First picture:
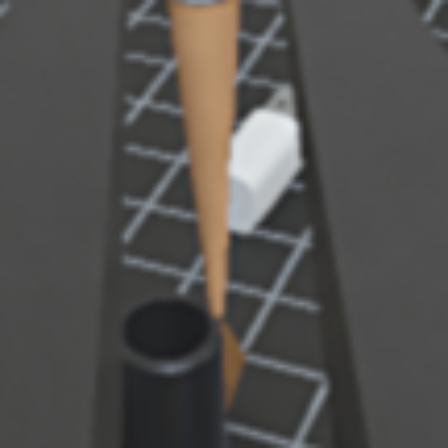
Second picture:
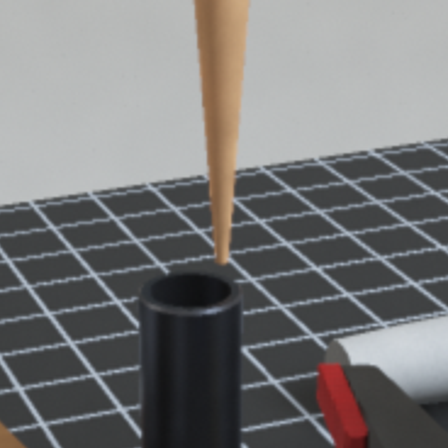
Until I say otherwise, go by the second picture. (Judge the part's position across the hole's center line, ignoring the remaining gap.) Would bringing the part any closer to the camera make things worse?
No

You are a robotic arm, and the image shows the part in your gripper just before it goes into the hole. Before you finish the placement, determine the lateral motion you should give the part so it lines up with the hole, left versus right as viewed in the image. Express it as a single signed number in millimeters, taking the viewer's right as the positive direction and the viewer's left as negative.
-4.0 mm
